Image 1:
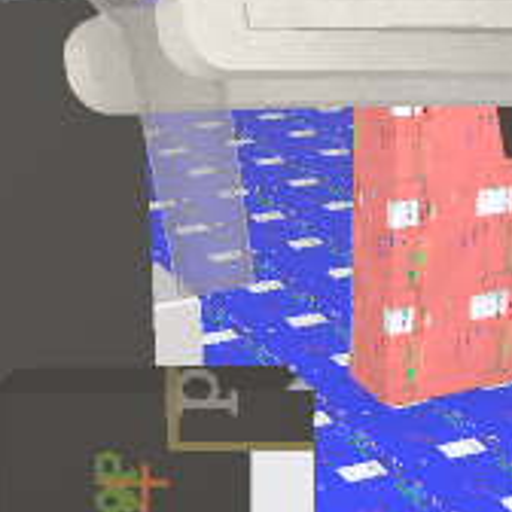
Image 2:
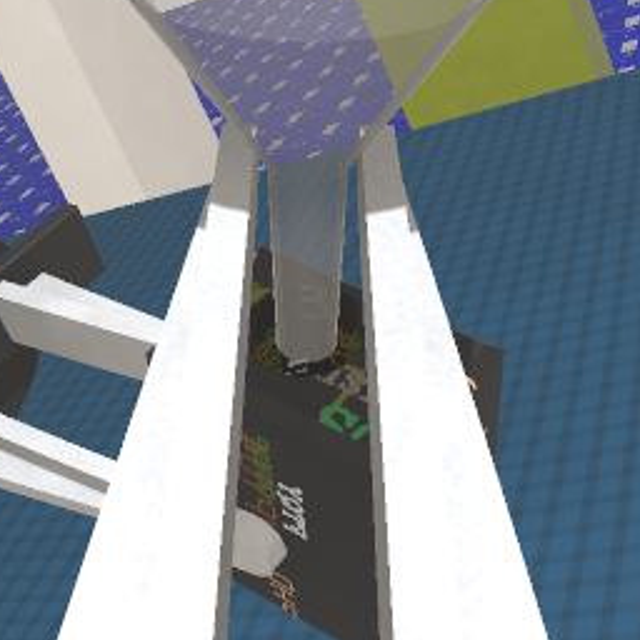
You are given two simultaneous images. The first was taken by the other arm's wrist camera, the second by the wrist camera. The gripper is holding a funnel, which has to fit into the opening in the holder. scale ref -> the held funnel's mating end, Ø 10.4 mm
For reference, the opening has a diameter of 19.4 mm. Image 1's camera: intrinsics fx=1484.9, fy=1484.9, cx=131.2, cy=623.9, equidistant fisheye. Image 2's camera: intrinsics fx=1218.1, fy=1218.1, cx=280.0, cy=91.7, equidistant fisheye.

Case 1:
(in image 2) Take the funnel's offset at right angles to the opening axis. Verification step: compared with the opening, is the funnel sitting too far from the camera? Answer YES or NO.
NO
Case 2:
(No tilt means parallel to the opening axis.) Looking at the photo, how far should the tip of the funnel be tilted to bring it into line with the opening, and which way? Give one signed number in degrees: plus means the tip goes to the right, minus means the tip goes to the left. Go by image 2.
4°
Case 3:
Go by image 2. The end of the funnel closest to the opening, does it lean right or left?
It leans left.
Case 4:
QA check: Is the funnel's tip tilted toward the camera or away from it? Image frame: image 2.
The tip is tilted 8° toward the camera.
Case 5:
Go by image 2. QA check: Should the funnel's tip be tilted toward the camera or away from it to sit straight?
The tip should be tilted 8° away from the camera.
